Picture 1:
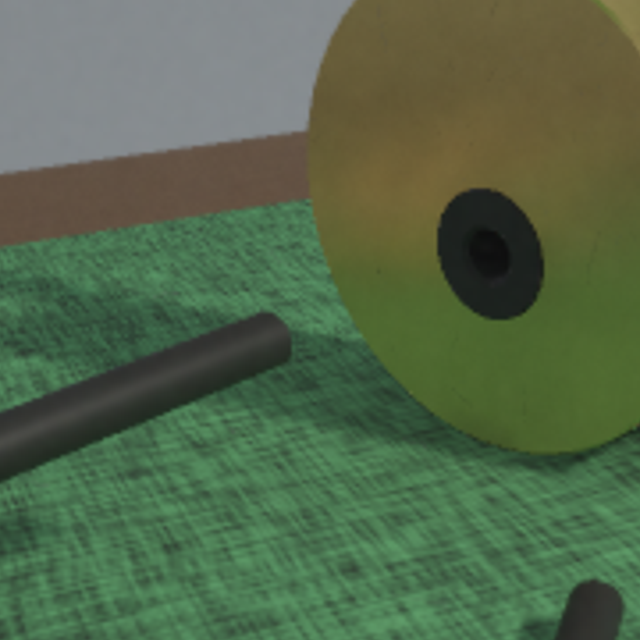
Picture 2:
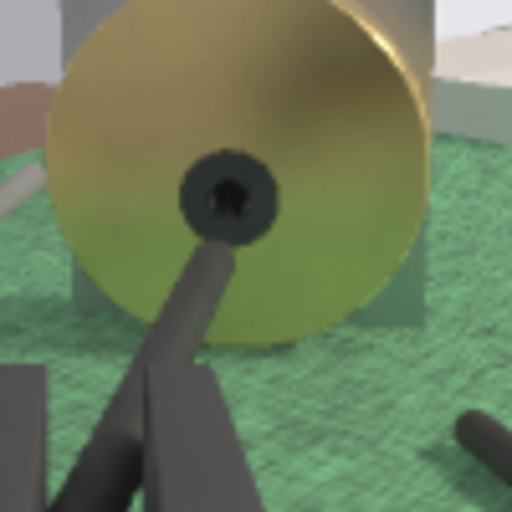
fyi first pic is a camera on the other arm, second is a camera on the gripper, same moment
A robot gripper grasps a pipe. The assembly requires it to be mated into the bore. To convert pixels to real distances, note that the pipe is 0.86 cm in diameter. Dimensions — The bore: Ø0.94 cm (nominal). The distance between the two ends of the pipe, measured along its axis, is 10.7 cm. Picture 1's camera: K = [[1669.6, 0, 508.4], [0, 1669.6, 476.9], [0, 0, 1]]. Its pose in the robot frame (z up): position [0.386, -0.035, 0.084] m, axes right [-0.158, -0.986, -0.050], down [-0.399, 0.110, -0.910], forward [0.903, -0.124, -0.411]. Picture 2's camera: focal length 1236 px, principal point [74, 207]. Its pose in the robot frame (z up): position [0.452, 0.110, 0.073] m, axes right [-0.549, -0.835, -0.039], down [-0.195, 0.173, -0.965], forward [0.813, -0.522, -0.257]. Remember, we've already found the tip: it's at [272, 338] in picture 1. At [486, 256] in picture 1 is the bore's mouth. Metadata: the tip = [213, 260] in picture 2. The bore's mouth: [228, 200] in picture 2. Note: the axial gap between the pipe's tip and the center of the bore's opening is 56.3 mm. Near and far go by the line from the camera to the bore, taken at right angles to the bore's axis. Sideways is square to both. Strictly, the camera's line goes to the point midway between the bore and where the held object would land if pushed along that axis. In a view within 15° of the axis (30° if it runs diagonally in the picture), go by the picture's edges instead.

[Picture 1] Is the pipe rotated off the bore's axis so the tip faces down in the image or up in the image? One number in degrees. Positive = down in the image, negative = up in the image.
0.0
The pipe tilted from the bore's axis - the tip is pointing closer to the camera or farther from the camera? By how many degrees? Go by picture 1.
0.0 degrees
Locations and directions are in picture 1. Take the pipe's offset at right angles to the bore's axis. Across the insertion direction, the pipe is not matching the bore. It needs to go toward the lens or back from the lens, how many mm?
Back from the lens, 5.7 mm.
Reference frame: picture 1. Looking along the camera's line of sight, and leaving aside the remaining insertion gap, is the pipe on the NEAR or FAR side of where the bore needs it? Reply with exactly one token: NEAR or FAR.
NEAR
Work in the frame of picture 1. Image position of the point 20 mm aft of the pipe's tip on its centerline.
[170, 379]
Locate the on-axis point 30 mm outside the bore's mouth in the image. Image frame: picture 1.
[369, 303]
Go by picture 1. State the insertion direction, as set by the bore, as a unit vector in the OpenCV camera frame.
[0.63, -0.35, 0.70]
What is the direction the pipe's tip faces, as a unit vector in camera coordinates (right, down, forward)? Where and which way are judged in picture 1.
[0.63, -0.35, 0.70]
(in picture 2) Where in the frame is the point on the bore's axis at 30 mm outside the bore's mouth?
[208, 236]
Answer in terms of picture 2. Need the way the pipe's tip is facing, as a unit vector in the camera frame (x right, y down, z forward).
[0.25, -0.26, 0.93]
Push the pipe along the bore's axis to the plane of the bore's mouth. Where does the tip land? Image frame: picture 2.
[249, 188]
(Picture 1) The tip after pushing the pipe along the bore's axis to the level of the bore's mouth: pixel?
[507, 244]
